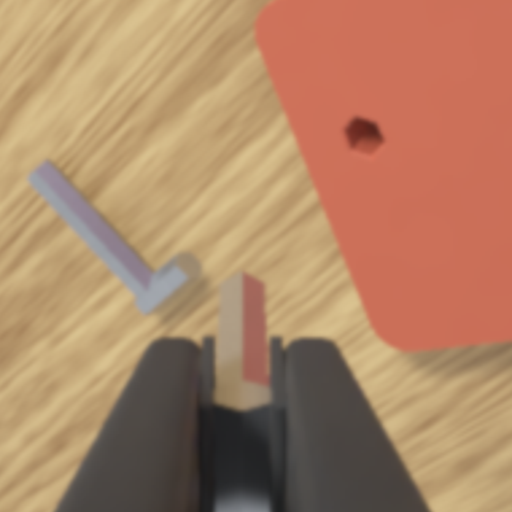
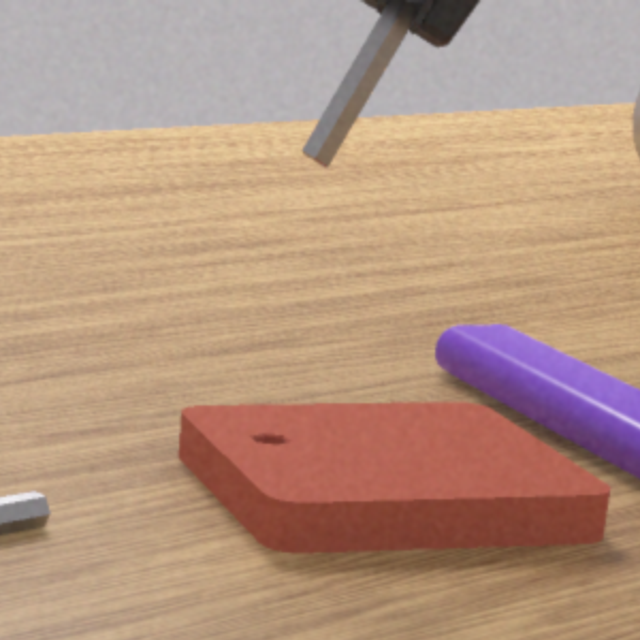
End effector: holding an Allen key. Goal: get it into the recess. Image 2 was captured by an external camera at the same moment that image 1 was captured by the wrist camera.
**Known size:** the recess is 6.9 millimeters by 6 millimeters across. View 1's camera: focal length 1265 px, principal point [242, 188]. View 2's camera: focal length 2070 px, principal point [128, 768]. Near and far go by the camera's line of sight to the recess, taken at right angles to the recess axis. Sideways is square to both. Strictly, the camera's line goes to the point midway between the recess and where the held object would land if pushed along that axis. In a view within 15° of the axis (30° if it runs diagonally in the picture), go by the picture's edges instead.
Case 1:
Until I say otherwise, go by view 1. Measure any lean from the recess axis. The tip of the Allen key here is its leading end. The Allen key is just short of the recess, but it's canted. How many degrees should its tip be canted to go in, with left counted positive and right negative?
-15°

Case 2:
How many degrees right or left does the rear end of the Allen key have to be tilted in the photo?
15° left.

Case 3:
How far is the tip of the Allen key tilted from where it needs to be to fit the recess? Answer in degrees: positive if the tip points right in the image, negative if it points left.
-15°

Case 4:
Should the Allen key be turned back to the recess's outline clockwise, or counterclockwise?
counterclockwise

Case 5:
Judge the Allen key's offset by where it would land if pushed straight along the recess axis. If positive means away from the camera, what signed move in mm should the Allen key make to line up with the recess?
+4 mm

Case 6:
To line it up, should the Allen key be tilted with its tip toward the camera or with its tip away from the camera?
Tilt it 24° with its tip toward the camera.

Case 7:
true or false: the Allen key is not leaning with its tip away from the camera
false

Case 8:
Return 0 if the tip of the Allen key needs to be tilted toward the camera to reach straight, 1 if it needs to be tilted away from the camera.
0

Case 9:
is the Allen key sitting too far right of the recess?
yes
